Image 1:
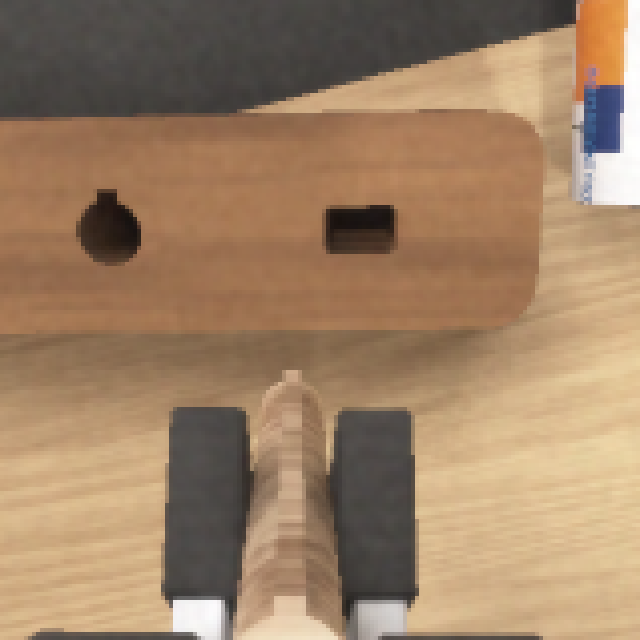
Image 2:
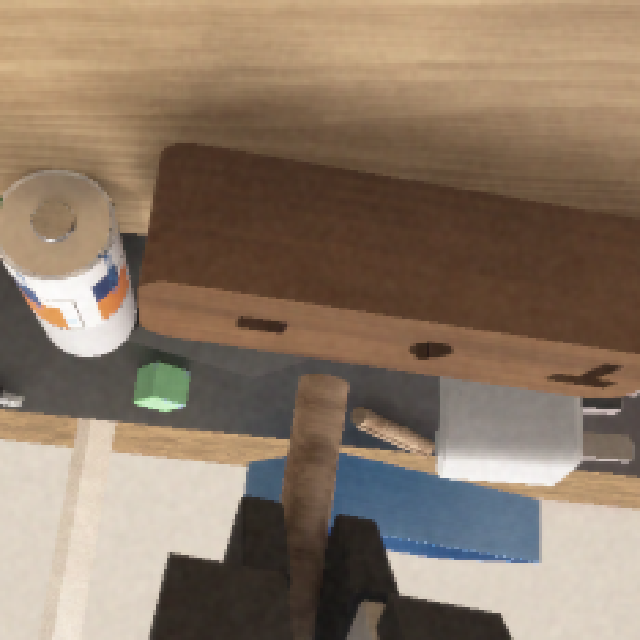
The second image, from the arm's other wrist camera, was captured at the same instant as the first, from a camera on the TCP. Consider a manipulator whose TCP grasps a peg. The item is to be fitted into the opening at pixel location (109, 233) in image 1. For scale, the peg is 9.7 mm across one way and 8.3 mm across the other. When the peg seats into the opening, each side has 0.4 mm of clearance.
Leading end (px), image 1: [291, 410]
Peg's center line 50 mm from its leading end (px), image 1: [290, 571]
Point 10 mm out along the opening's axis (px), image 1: [91, 243]
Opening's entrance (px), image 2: [430, 350]
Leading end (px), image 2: [324, 381]
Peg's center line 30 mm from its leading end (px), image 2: [296, 564]
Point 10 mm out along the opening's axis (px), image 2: [428, 396]
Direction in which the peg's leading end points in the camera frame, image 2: [0.18, -0.95, 0.25]
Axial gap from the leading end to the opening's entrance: 16.7 mm
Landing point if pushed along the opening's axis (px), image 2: [331, 290]
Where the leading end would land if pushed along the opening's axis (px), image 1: [298, 377]

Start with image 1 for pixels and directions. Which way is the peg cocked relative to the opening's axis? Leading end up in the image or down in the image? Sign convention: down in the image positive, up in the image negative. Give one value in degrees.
+1

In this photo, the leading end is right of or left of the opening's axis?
Right

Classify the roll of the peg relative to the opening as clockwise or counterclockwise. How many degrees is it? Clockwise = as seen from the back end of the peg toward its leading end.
Clockwise, 2°

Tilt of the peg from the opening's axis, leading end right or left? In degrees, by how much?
Left, 3°

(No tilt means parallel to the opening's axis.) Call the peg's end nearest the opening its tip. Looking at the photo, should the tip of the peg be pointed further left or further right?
It should be pointed further right.

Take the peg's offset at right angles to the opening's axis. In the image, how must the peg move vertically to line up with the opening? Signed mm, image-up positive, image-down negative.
+20.8 mm

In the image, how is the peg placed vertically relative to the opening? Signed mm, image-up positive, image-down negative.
-20.8 mm
